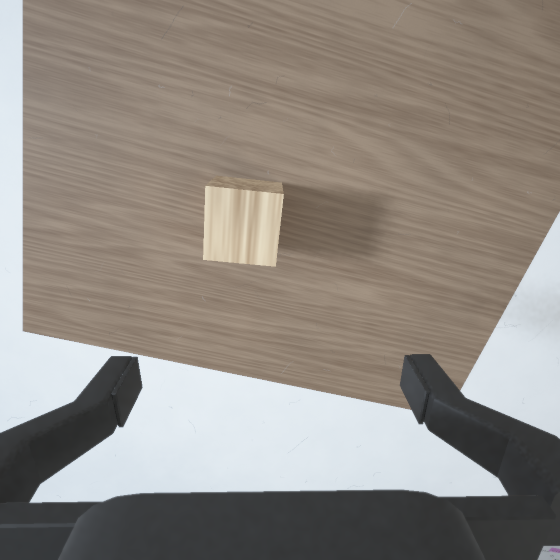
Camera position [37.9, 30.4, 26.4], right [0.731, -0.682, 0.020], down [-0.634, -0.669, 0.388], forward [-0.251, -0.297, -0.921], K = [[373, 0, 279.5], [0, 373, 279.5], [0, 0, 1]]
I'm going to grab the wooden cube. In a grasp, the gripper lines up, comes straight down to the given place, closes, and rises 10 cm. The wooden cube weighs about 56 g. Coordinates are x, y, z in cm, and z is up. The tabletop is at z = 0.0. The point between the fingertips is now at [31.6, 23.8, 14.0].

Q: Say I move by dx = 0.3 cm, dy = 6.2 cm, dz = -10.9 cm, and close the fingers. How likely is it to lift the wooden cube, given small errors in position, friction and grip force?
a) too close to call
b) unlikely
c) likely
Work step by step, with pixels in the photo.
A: Open fingertips: [121, 200] and [290, 201]
Their height above the table: 3.0 cm
Way in: clear.
The fingers overlap it by 1.5 cm from their tips.
Width at the pads: 4.6 cm
Once gripped, the pads press on it head-on.
Weight: about 56 g
Center of mass: [244, 219], 1.4 cm horizontally from the middle of where it's gripped
The pads can hold that.
Answer: c
